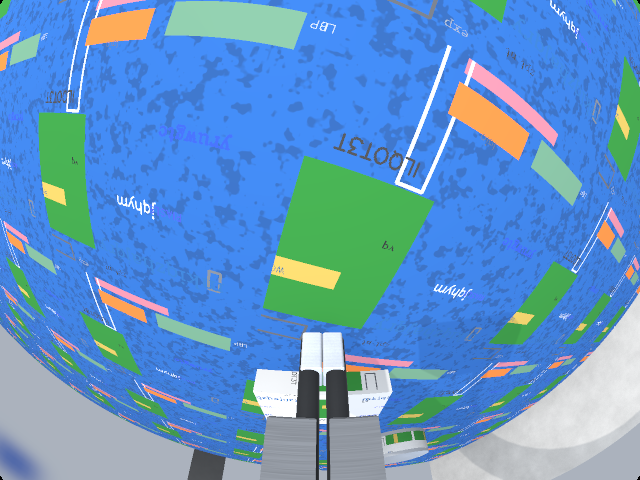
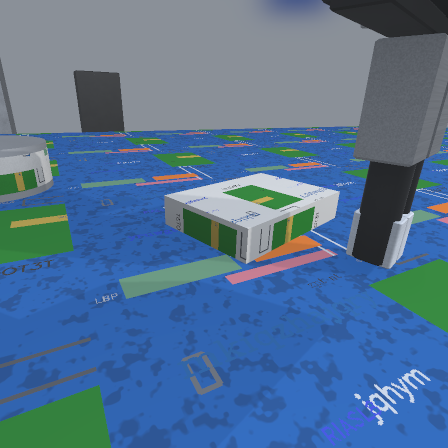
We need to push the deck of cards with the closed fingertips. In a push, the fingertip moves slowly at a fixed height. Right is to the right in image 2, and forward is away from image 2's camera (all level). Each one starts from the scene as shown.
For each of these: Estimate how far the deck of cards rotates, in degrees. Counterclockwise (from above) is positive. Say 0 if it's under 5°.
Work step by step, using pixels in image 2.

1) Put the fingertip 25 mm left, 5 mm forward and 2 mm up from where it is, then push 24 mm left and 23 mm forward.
Center of mass: [255, 207]
Path: [319, 245] to [265, 225]
Looking along the push, its line passes 13 mm left of the center of mass.
Pushing on the left turns it clockwise.
Answer: -6

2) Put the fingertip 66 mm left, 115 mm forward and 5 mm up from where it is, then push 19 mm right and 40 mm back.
Center of mass: [255, 207]
Path: [231, 179] to [259, 195]
Looking along the push, its line passes 15 mm left of the center of mass.
Pushing on the left turns it clockwise.
Answer: -13

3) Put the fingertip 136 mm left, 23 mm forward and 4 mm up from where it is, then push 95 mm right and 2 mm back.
Center of mass: [255, 207]
Path: [106, 220] to [282, 227]
Looking along the push, its line passes 29 mm right of the center of mass.
Pushing on the right turns it counterclockwise.
Answer: 25

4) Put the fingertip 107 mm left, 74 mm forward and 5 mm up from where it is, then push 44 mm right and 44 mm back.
Center of mass: [255, 207]
Path: [173, 192] to [241, 217]
Looking along the push, its line passes 21 mm right of the center of mass.
Pushing on the right turns it counterclockwise.
Answer: 35

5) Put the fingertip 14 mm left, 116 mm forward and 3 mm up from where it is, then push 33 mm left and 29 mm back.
Center of mass: [255, 207]
Path: [294, 183] to [257, 192]
Looking along the push, its line passes 24 mm right of the center of mass.
Pushing on the right turns it counterclockwise.
Answer: 13

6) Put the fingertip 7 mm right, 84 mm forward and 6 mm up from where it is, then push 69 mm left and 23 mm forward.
Center of mass: [255, 207]
Path: [333, 192] to [236, 181]
Looking along the push, its line passes 50 mm right of the center of mass.
Pushing on the right turns it counterclockwise.
Answer: 23
